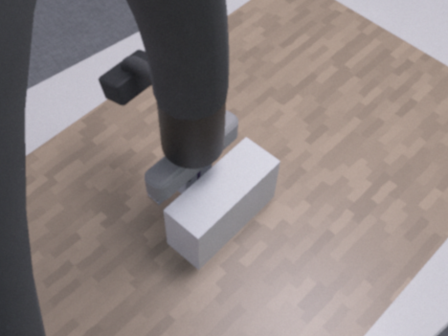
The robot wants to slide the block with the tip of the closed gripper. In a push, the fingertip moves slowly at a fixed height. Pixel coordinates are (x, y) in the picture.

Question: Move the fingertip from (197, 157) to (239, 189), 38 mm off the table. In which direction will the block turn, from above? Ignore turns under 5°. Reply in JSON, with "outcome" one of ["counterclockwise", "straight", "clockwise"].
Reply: {"outcome": "clockwise"}
